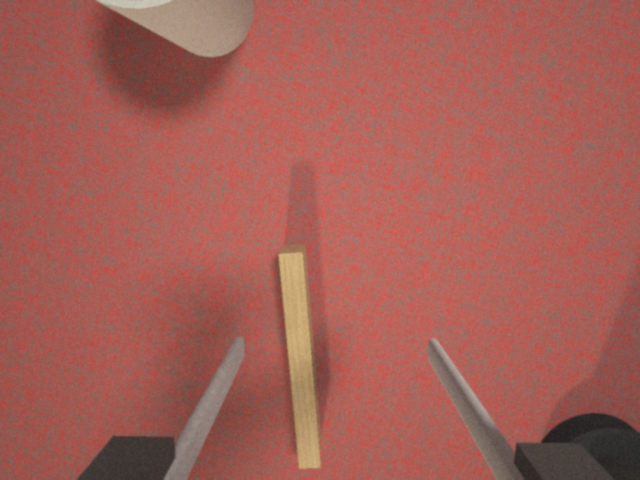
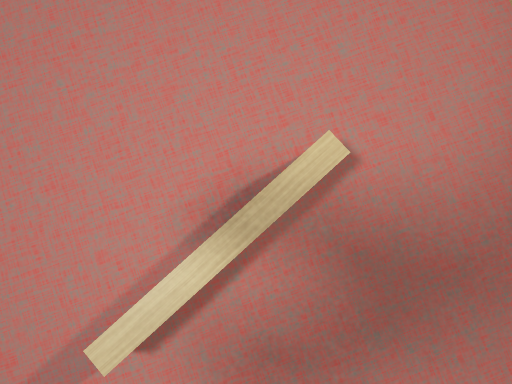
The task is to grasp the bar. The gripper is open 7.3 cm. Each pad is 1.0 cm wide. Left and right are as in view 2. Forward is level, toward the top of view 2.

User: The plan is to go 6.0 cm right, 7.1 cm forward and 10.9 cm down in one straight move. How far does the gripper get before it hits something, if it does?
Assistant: About 12.8 cm
